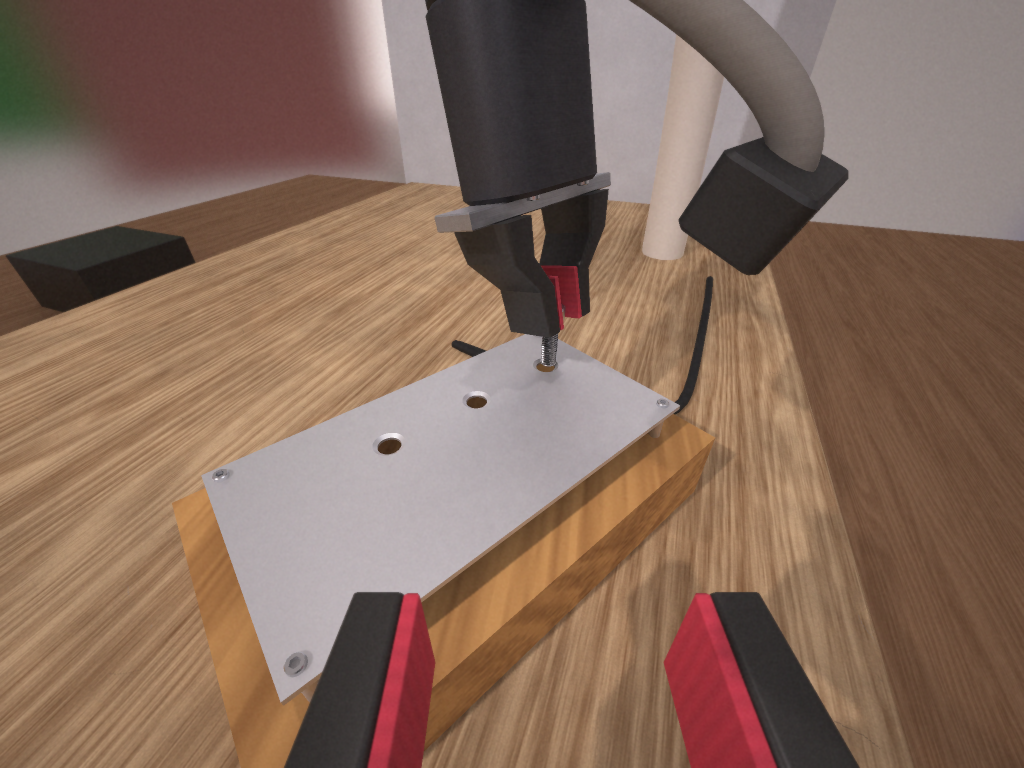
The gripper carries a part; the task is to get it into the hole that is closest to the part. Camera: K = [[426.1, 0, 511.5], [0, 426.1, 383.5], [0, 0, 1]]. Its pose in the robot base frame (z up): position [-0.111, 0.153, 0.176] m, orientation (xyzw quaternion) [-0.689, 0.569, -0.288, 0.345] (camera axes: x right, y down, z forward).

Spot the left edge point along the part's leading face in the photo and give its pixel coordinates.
(540, 362)
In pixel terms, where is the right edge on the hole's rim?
(555, 365)
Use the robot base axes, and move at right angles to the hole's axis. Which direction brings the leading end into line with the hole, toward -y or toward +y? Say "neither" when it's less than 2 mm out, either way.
neither
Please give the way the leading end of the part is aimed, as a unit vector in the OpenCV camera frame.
[-0.01, 0.80, 0.60]
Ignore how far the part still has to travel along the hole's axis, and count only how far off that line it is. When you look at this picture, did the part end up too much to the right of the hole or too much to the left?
right
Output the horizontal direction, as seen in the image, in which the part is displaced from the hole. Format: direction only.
right
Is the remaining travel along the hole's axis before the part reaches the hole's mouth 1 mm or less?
yes
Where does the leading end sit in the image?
(548, 362)
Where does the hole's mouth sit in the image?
(545, 365)
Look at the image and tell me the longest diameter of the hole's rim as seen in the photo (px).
19 px
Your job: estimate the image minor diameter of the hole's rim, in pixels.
10 px
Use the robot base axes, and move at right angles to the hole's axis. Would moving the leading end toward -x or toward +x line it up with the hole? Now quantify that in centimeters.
-x, 0.22 cm
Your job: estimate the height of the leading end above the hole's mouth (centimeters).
0.02 cm
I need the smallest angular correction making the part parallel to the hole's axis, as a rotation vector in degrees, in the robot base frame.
[0, 0, 0]
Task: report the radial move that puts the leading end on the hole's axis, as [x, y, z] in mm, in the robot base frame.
[-2.2, 1.0, 0.0]
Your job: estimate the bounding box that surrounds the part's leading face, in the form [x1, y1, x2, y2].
[540, 358, 555, 366]
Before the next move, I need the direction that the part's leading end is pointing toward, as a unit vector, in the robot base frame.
[0.00, 0.01, -1.00]
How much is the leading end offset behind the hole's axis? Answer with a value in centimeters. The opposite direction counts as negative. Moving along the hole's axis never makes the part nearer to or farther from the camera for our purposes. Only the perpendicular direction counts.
0.21
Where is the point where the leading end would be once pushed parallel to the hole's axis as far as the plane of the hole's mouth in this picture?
(548, 362)
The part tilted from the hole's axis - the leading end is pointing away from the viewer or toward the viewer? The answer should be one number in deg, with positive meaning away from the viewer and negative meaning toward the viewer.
0
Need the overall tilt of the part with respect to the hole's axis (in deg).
0°
